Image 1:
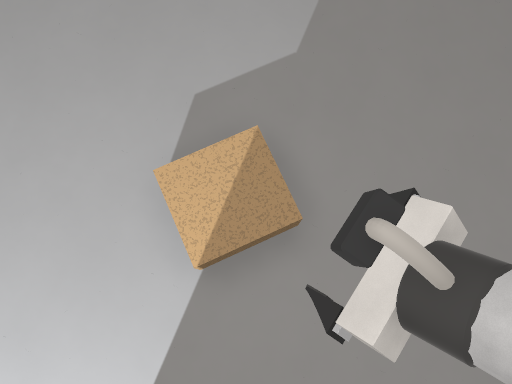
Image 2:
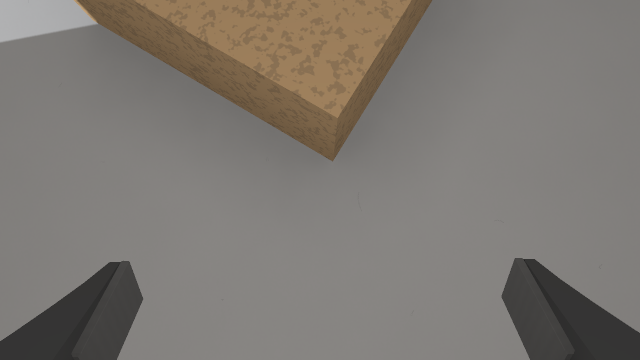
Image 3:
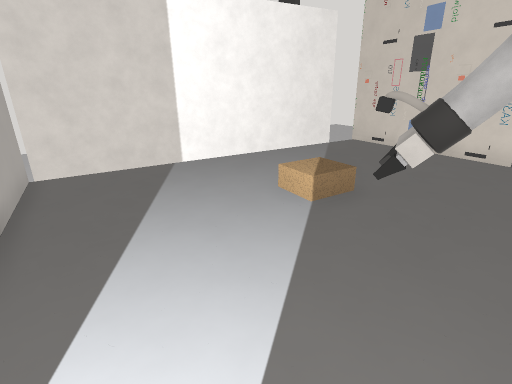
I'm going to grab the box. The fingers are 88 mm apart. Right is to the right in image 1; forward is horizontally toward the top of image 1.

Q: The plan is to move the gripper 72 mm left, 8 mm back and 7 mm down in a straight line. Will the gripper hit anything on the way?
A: Yes.
